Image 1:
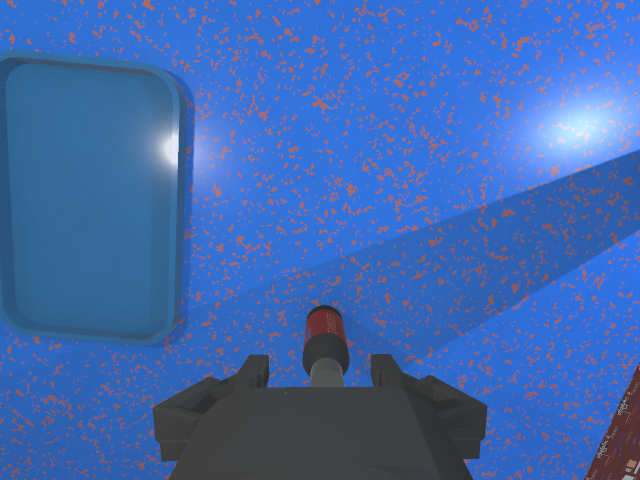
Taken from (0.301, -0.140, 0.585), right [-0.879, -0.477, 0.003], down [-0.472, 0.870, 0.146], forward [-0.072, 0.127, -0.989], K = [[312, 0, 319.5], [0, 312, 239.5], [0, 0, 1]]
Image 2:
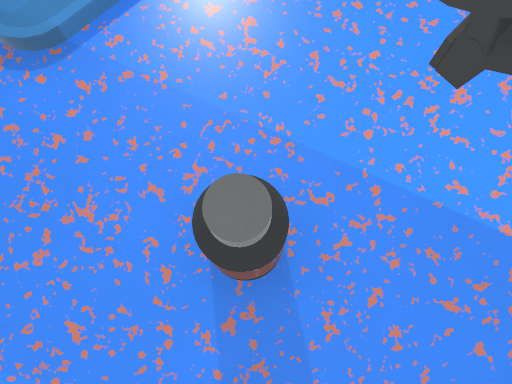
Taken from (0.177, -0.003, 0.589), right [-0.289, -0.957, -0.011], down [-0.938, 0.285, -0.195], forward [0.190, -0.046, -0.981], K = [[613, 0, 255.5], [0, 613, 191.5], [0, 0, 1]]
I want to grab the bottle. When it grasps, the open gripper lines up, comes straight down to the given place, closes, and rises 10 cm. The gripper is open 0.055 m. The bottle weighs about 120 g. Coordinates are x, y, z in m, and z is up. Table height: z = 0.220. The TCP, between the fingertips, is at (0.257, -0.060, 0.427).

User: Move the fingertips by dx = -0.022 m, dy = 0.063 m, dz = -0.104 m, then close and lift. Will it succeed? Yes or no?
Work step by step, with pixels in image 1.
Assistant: Open fingertips: (276, 370) and (337, 370)
Their height above the table: 0.103 m
Way in: a finger hits the bottle at (341, 380).
Answer: No

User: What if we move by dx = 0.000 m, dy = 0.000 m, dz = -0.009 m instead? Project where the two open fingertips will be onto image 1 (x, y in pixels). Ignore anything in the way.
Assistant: (271, 356) and (368, 356)

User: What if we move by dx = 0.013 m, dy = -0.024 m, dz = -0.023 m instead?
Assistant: (273, 302) and (364, 301)

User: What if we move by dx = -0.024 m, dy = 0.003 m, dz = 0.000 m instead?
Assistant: (304, 389) and (405, 388)

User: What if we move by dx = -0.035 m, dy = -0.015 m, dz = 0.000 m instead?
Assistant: (338, 370) and (439, 370)

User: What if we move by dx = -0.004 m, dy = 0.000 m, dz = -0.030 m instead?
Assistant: (282, 342) and (368, 341)

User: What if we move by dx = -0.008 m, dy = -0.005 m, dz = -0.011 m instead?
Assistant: (289, 354) and (384, 353)

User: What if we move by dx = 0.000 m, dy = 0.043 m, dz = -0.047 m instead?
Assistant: (251, 378) and (329, 377)

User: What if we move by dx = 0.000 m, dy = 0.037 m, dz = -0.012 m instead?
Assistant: (243, 406) and (336, 405)
